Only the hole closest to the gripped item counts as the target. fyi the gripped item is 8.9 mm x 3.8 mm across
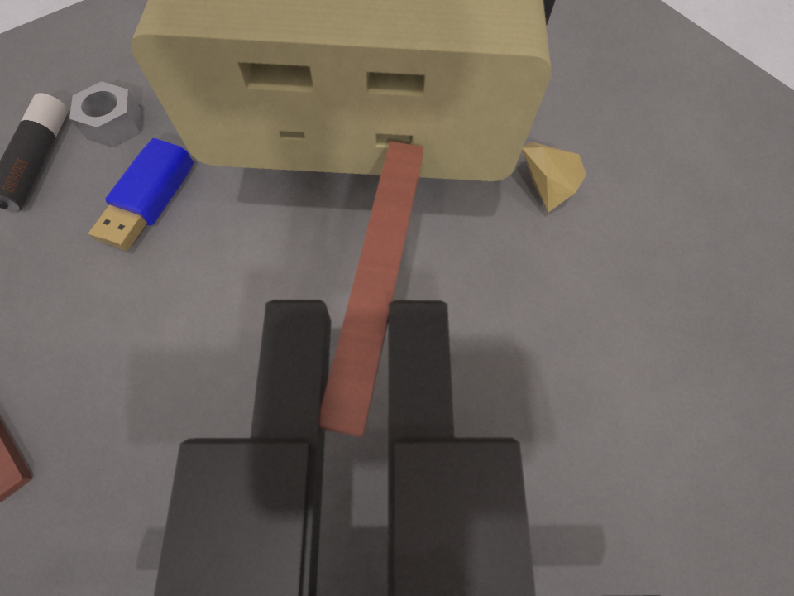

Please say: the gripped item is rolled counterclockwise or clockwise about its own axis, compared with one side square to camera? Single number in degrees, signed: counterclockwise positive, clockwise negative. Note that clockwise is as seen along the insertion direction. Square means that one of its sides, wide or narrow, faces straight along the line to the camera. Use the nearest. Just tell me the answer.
7
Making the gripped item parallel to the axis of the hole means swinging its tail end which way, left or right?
Right
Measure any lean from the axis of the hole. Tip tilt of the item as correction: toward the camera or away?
As correction, the tip should be tilted 2° toward the camera.
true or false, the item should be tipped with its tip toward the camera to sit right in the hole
true
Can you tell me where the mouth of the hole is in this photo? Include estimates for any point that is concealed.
[394, 141]
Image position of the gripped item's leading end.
[406, 148]
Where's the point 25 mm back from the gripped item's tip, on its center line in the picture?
[387, 228]
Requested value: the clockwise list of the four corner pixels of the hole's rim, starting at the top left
[376, 134], [412, 136], [411, 147], [376, 145]
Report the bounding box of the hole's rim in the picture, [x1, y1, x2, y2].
[376, 134, 412, 147]
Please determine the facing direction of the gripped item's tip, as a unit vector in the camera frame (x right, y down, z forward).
[0.18, -0.89, 0.42]
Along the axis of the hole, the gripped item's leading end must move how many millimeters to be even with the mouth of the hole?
1.6 mm
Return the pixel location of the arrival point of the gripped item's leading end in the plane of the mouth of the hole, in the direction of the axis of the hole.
[406, 143]
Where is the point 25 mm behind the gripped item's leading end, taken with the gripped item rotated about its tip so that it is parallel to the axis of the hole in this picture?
[402, 232]
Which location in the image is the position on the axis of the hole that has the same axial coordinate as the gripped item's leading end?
[393, 146]
